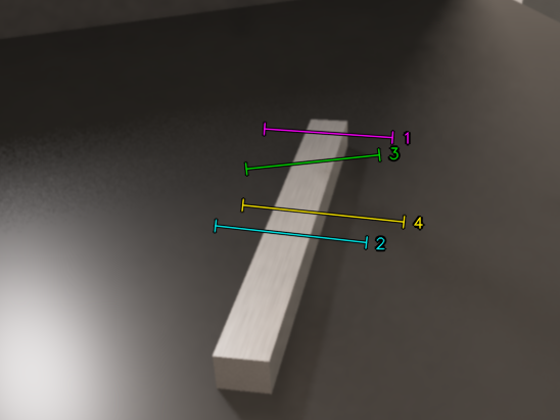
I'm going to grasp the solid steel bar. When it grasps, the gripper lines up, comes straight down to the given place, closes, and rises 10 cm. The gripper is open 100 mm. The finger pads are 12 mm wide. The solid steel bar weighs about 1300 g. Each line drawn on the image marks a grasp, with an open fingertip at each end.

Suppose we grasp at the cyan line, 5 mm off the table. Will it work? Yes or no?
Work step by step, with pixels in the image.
Open fingertips: [215, 225] and [366, 242]
Way in: clear.
The fingers overlap it by 17 mm from their tips.
Width at the pads: 28 mm
Once gripped, the pads press on it head-on.
Weight: about 1300 g
Center of mass: [295, 226], 0 mm horizontally from the middle of where it's gripped
The pads can hold that.
Answer: Yes
